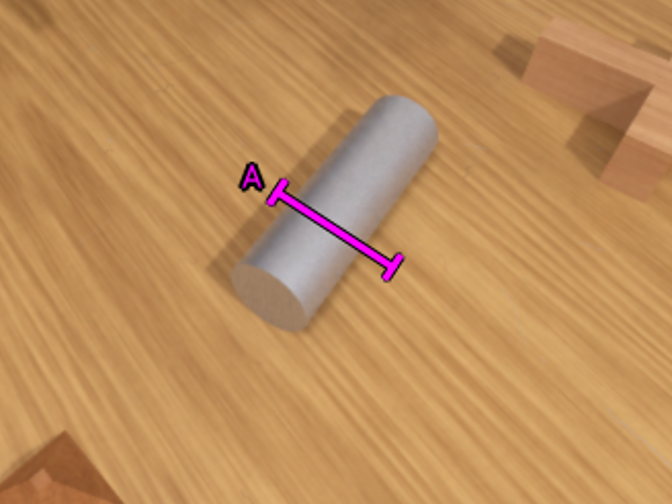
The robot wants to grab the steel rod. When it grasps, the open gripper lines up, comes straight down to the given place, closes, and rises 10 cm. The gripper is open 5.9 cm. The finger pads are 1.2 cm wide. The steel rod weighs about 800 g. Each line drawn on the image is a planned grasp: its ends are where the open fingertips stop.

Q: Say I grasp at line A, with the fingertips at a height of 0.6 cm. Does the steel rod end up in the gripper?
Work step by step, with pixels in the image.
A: Open fingertips: (277, 192) and (392, 267)
Way in: clear.
The fingers overlap it by 2.8 cm from their tips.
Width at the pads: 3.4 cm
Once gripped, the pads press on it head-on.
Weight: about 800 g
Center of mass: (342, 203), 0.6 cm horizontally from the middle of where it's gripped
The pads can hold that.
Answer: Yes
